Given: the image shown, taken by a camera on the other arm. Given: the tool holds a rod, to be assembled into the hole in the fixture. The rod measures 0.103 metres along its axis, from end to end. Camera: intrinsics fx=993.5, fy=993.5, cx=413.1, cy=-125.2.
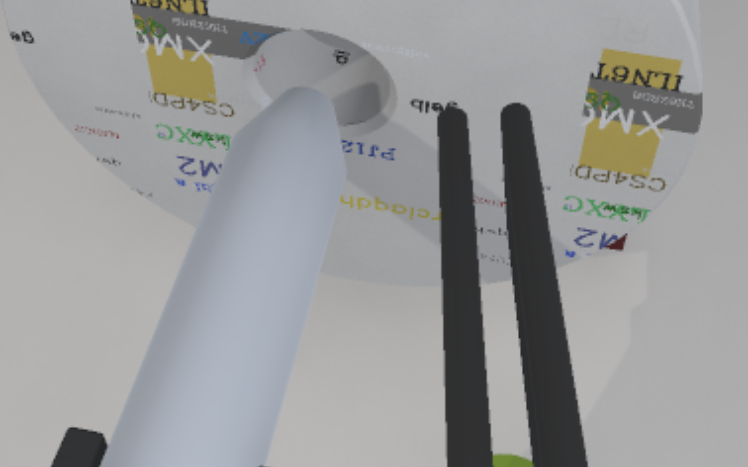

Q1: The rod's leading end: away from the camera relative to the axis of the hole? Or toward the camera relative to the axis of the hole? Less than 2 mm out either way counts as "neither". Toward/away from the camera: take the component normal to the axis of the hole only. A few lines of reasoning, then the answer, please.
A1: Tip at (307,105), hole at (319,86)
Gap along the axis ≈ 0.2 mm
Pushed straight in, it lands at (307,104)
Its miss has a component of 21.1 px away from the camera
Scale that way ≈ 2.84 px/mm
Offset = 21.1 / 2.84 = 7.4 mm
=> away
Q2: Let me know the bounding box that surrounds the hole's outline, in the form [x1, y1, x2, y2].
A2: [251, 36, 387, 132]
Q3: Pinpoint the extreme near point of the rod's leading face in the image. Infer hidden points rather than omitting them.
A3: (313,88)
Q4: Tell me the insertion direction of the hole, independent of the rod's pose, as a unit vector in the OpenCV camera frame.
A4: [0.18, -0.60, 0.78]
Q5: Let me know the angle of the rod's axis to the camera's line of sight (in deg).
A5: 53°
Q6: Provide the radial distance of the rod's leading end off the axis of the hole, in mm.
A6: 7.5 mm
